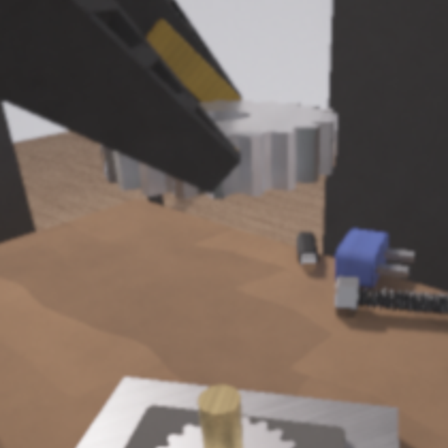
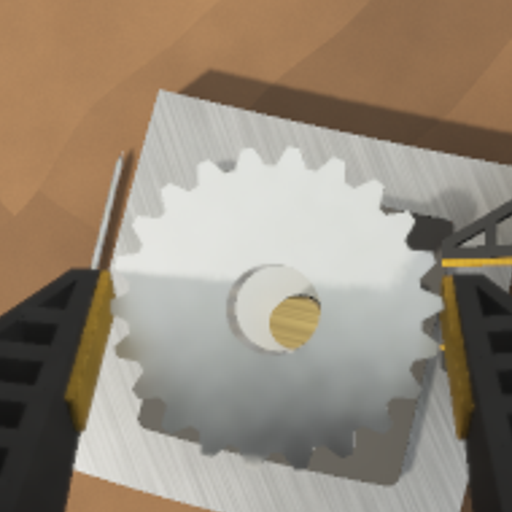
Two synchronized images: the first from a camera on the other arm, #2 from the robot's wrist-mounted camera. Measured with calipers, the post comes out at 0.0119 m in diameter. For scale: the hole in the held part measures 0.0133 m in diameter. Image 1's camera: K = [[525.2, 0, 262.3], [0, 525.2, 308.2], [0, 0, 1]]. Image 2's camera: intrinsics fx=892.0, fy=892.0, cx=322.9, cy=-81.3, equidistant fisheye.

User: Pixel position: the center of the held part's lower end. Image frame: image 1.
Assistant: [221, 165]
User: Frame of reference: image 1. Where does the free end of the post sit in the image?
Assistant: [219, 399]
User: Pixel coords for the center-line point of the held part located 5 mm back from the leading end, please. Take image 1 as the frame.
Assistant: [219, 141]
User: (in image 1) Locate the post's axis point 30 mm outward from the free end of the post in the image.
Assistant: [211, 303]
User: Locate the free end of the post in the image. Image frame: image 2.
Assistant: [296, 323]
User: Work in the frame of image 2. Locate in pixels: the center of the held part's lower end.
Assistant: [279, 308]
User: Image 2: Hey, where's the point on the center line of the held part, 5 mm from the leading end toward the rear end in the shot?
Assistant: [276, 308]
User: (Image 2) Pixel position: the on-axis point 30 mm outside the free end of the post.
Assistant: [289, 328]
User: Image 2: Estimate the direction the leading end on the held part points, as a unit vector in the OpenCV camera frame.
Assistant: [0.05, 0.41, 0.91]
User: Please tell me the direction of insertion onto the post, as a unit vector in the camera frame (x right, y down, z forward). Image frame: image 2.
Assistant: [0.01, 0.41, 0.91]
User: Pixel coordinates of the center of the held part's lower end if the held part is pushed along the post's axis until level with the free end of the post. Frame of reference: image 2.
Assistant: [296, 304]
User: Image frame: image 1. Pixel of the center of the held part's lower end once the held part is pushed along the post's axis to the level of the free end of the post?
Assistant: [235, 398]
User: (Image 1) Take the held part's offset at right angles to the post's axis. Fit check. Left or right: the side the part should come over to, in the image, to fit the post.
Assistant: Left
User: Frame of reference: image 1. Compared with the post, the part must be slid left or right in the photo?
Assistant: Left
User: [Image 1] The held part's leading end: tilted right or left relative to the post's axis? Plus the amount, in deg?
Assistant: 0°
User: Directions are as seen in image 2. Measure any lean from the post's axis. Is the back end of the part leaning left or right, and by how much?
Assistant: Left, 2°
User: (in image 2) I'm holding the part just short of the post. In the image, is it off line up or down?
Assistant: up
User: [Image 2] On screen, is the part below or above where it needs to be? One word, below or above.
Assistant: above
